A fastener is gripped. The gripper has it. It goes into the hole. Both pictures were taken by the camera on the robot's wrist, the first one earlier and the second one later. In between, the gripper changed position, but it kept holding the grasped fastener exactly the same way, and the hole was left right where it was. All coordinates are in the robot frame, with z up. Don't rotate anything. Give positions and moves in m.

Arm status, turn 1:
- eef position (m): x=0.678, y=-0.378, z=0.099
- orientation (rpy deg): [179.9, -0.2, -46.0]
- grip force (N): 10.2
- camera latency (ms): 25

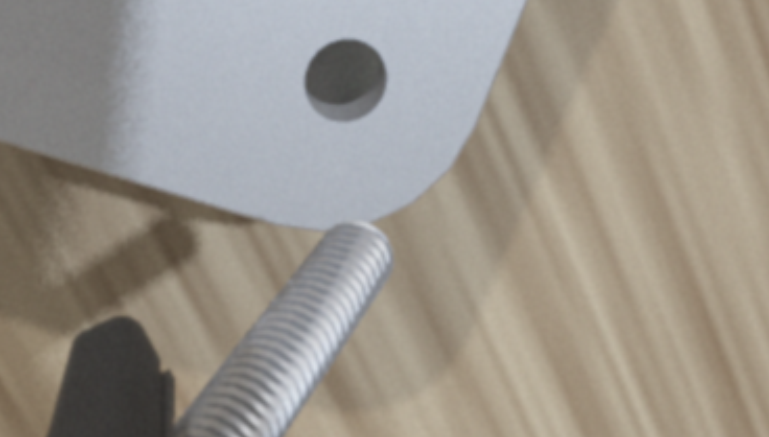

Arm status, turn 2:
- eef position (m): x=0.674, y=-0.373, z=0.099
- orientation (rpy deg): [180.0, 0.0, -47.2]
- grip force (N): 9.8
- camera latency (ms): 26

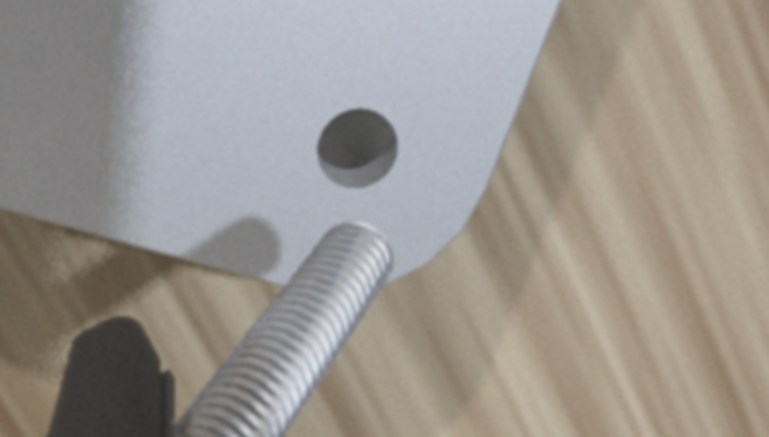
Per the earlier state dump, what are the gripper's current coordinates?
x=0.674, y=-0.373, z=0.099
